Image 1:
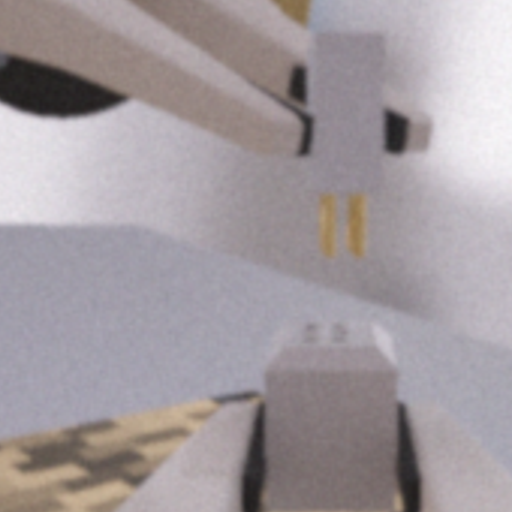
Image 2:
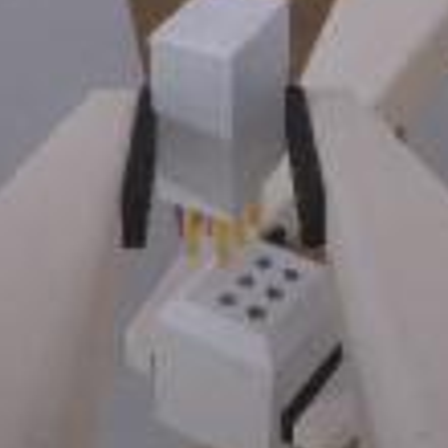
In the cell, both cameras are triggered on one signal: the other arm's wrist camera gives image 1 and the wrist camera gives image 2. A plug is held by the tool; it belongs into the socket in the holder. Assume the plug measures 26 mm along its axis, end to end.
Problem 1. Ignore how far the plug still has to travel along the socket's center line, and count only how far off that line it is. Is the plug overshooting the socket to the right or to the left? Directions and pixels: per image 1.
right
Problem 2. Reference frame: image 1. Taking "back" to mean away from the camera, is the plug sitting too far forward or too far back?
too far back
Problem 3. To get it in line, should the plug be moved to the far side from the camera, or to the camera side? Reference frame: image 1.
To the camera side, 4 mm.
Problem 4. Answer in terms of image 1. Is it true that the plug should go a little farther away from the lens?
No
